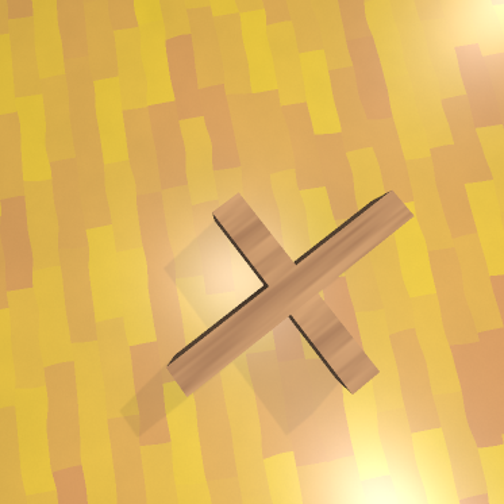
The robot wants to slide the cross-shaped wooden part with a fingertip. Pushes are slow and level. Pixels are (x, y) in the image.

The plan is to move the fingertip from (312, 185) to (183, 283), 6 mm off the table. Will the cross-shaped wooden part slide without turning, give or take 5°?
No
